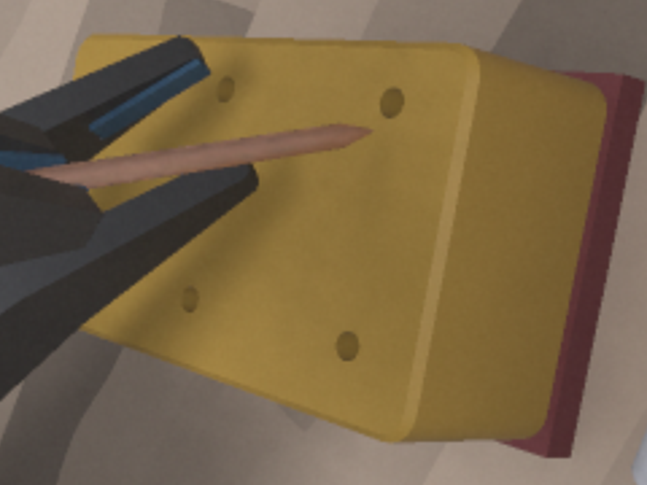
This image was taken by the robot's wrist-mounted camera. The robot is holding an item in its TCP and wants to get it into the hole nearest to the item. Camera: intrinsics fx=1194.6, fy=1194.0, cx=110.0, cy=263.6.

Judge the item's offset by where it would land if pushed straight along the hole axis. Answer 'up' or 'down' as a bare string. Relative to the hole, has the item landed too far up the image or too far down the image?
down
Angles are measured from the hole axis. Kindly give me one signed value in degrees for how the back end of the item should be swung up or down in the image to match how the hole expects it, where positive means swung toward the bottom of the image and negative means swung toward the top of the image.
-17°
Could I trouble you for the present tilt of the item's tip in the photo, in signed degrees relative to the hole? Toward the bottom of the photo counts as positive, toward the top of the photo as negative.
-17°
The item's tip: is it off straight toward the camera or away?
Toward, by 9°.
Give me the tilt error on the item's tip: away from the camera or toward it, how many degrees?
Toward the camera, 9°
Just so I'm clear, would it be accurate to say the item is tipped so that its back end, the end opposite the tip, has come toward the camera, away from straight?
No
